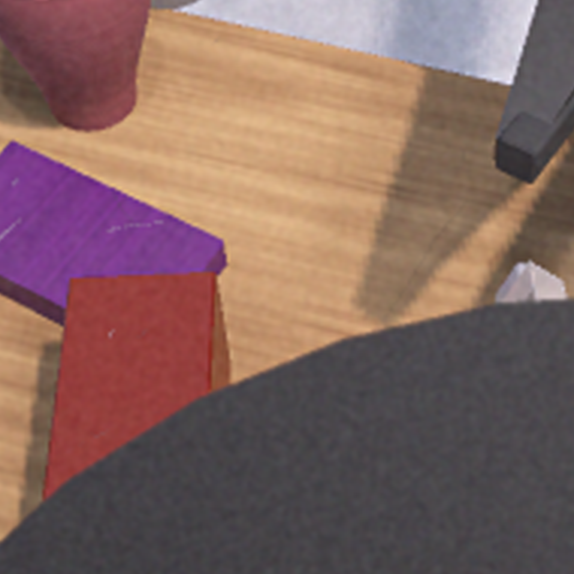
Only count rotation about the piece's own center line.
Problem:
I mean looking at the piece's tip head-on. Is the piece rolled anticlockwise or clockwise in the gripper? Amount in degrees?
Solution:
Anticlockwise, 31 degrees
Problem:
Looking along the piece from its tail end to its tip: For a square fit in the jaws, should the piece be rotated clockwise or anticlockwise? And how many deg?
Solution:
Anticlockwise, 31 degrees
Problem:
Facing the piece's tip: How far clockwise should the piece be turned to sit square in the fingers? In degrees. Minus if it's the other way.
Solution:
31
